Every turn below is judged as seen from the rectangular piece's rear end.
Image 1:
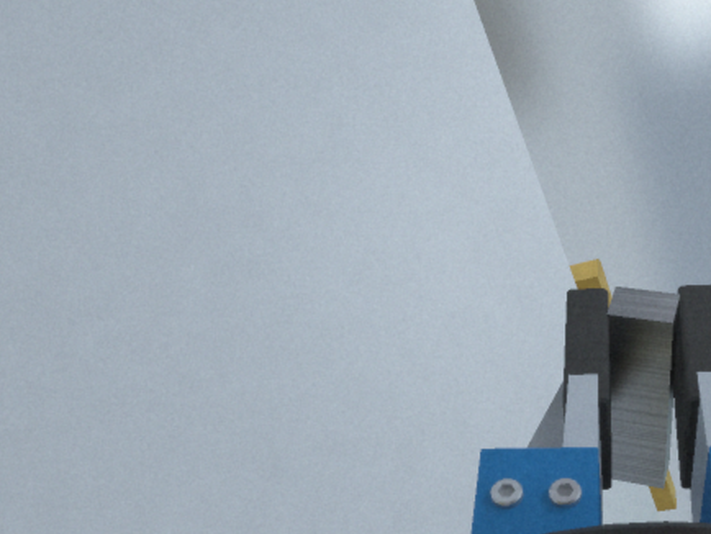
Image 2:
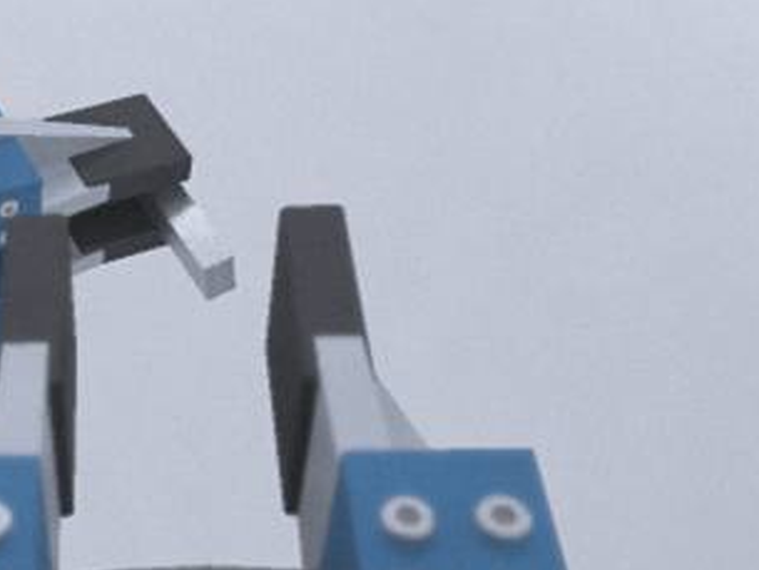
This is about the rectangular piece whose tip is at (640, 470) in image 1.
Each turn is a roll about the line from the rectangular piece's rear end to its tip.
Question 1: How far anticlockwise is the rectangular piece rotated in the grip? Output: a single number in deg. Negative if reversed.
-13
